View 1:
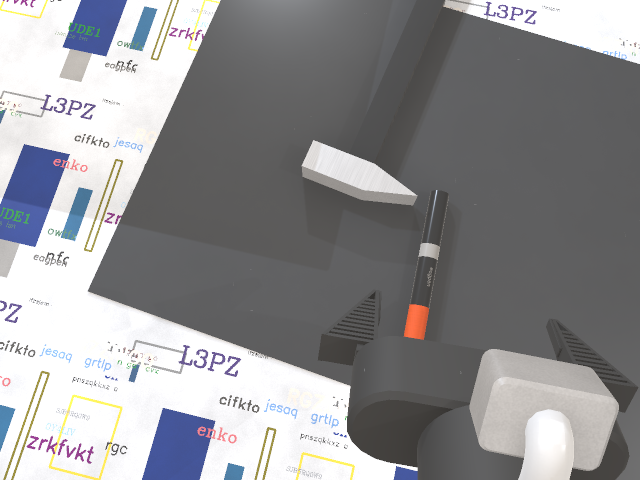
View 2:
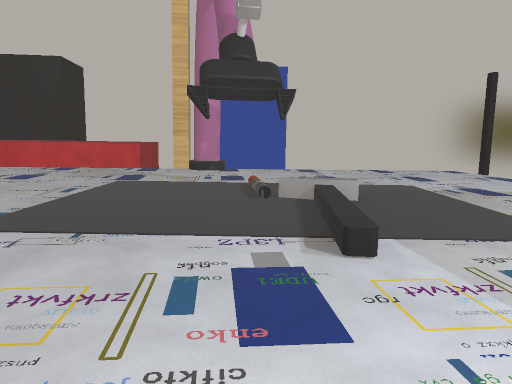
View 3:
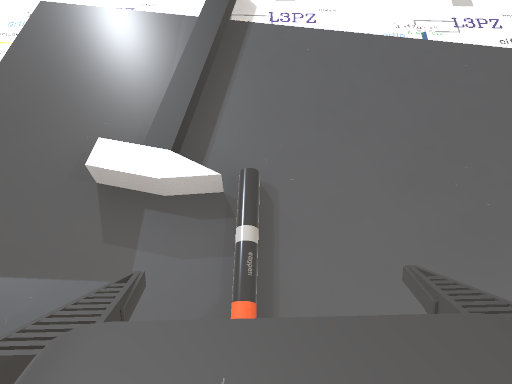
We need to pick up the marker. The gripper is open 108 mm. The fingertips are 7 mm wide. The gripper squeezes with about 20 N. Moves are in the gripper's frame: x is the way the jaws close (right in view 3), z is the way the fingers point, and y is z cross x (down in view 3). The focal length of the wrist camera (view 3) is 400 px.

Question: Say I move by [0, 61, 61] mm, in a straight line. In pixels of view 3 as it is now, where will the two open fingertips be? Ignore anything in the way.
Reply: [179, 322] and [356, 318]

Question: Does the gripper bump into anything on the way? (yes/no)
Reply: no

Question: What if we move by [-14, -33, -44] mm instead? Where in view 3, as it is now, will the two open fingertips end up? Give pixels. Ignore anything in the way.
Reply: [51, 248] and [419, 240]

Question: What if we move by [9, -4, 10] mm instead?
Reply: [171, 259] and [415, 253]

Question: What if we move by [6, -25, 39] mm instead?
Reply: [172, 196] and [388, 191]

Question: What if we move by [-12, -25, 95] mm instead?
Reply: [159, 172] and [329, 169]
